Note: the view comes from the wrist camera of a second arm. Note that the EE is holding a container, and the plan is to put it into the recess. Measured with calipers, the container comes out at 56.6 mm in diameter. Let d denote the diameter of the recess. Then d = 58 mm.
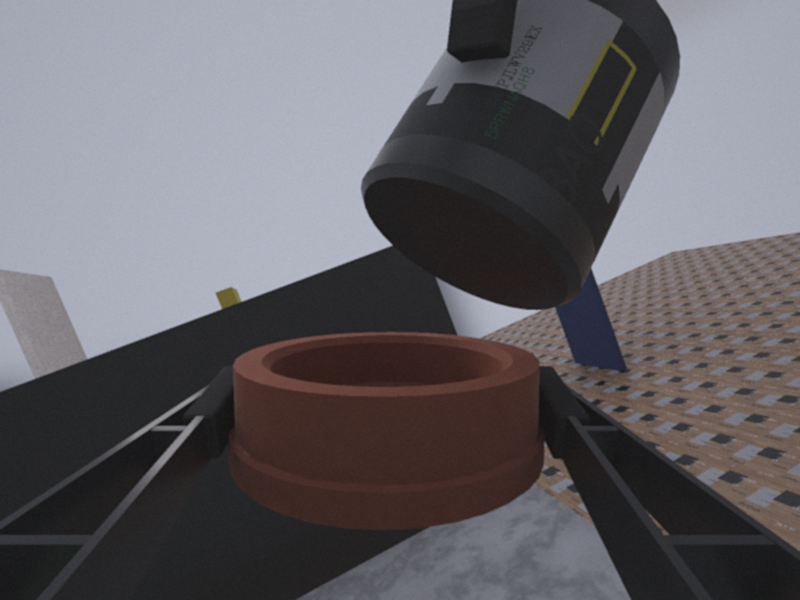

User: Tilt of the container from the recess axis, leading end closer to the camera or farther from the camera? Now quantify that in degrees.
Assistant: Closer, 21 degrees

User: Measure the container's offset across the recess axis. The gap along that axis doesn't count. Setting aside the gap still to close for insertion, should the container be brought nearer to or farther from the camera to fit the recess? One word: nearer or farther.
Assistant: farther

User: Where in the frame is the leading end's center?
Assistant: x=459, y=251

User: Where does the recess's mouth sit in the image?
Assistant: x=387, y=354

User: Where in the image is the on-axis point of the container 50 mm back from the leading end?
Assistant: x=546, y=95

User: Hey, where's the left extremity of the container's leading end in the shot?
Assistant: x=364, y=205

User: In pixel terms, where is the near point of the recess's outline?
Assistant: x=376, y=384

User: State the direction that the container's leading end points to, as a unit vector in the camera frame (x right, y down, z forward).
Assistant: [-0.49, 0.84, -0.23]

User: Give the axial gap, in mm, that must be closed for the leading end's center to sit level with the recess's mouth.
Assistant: 25.8 mm

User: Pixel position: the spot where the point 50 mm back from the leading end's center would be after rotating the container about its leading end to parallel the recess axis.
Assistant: x=461, y=32

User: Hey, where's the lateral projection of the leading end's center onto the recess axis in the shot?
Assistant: x=387, y=252

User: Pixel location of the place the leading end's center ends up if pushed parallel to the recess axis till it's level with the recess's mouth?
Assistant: x=458, y=358
